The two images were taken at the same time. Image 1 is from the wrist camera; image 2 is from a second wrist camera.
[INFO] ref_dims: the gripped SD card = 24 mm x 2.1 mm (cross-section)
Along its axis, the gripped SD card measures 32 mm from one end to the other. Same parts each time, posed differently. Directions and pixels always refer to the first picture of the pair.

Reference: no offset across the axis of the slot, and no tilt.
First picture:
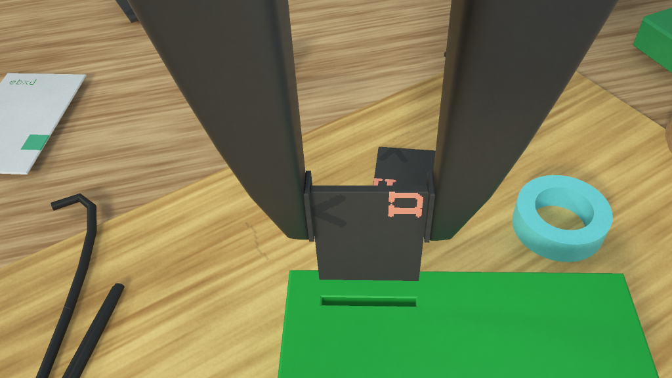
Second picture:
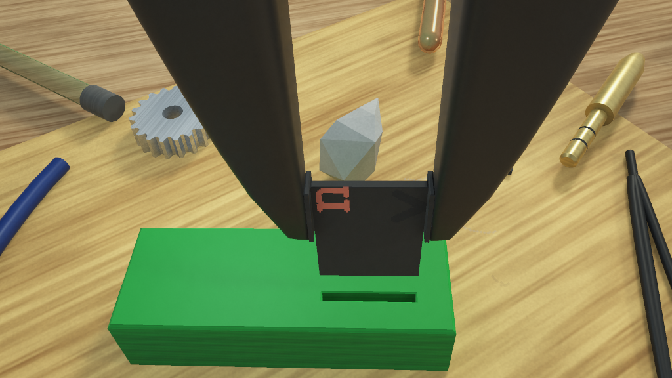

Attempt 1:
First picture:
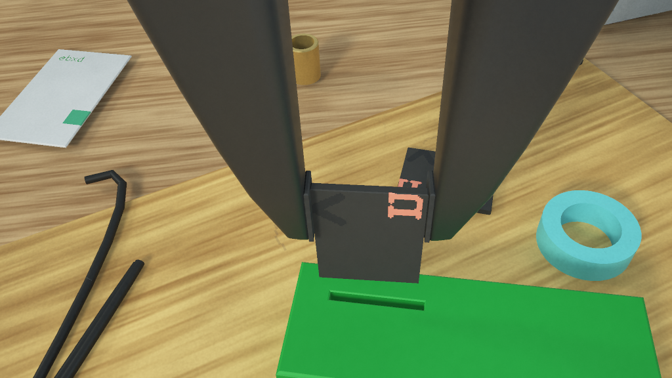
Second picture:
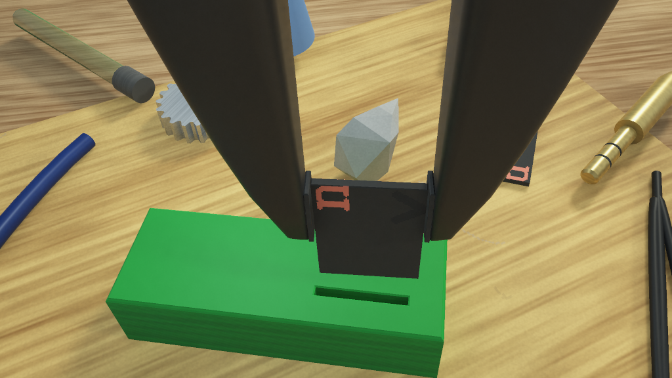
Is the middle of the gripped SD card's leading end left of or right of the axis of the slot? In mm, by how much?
Left, 2.0 mm
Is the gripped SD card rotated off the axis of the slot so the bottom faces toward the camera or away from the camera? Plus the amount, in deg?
0°
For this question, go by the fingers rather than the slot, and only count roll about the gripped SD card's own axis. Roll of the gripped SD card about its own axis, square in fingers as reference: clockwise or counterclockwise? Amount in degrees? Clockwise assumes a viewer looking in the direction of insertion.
Clockwise, 3°
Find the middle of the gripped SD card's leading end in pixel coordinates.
(368, 277)
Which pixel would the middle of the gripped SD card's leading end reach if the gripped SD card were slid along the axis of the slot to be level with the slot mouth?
(368, 300)

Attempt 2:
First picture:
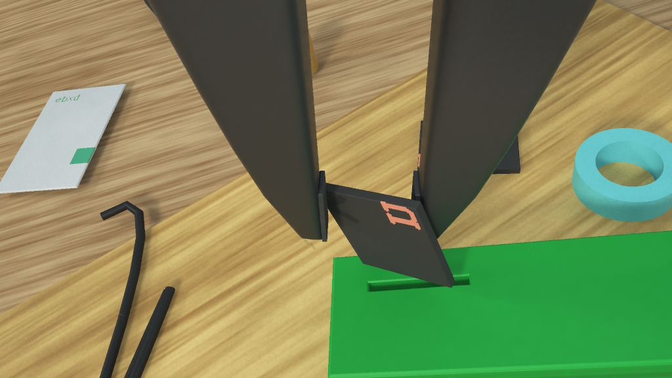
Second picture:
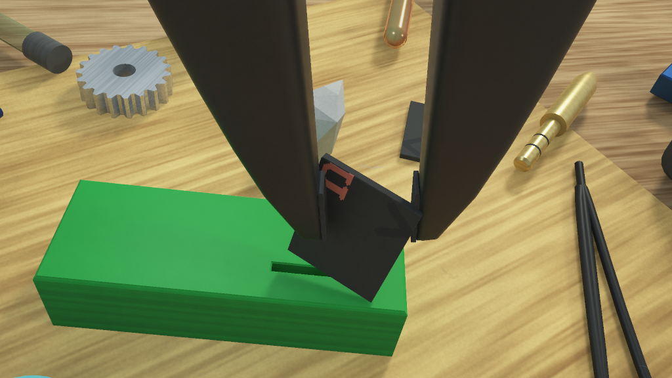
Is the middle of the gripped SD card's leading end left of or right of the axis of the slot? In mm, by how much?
Left, 2.1 mm
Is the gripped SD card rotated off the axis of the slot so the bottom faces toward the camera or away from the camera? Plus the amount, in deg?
Away, 1°
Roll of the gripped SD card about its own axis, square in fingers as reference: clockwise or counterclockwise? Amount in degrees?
Clockwise, 26°
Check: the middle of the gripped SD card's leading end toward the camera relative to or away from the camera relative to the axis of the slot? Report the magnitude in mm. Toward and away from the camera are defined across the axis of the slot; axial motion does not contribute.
Away, 2.2 mm
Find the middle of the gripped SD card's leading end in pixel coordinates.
(407, 272)
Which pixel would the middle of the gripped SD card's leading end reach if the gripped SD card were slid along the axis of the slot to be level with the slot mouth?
(408, 276)

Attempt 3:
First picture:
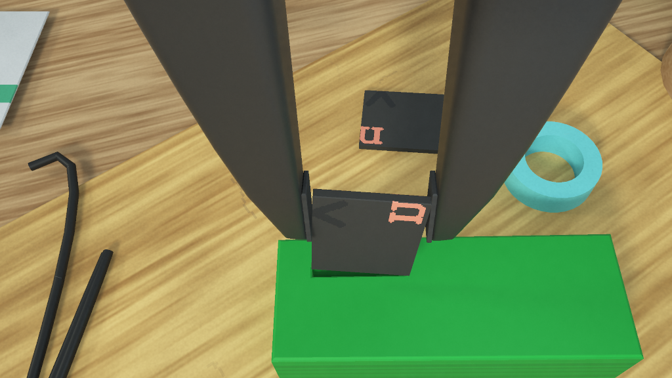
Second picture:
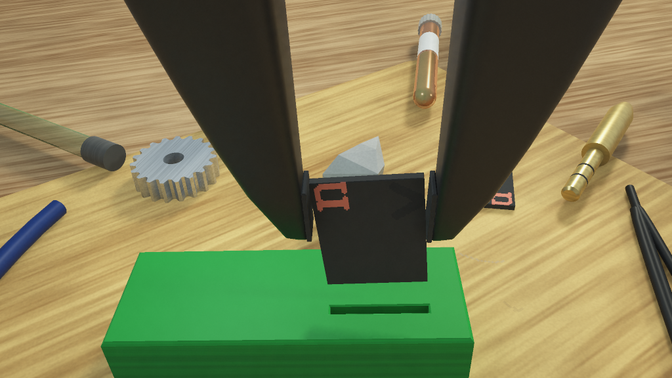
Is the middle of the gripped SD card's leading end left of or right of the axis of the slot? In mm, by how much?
Right, 0.5 mm
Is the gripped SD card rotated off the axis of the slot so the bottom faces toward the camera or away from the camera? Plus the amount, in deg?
Toward, 4°
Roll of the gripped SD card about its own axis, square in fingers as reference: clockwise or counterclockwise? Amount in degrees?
Clockwise, 1°
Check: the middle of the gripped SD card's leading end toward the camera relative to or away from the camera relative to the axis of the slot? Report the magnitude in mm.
Toward, 2.5 mm
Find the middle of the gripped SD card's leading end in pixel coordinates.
(360, 269)
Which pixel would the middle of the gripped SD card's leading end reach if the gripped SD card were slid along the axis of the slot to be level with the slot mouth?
(360, 280)
